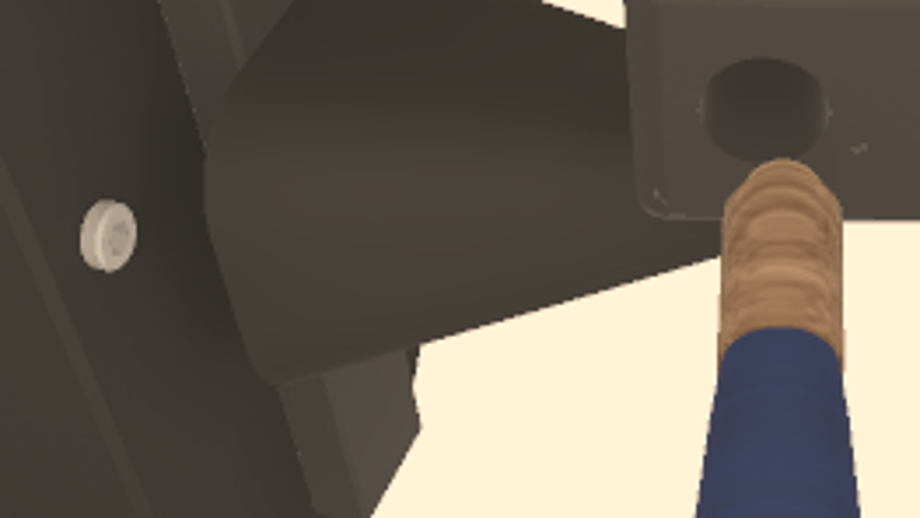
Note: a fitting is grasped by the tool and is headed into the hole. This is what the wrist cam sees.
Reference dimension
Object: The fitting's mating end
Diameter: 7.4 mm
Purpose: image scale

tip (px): (783, 186)
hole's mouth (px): (764, 112)
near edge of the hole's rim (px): (765, 58)
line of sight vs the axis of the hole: 39 degrees
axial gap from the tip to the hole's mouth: 4 mm
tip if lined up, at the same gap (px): (763, 157)
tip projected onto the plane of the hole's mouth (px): (784, 142)
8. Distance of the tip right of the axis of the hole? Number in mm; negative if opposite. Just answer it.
+1
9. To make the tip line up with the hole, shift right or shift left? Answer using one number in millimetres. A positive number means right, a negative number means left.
-1
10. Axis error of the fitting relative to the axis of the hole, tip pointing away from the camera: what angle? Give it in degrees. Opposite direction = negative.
0
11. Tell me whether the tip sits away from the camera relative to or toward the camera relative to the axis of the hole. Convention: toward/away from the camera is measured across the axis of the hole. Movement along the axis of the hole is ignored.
away
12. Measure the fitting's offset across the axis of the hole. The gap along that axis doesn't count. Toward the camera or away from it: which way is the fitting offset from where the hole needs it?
Away
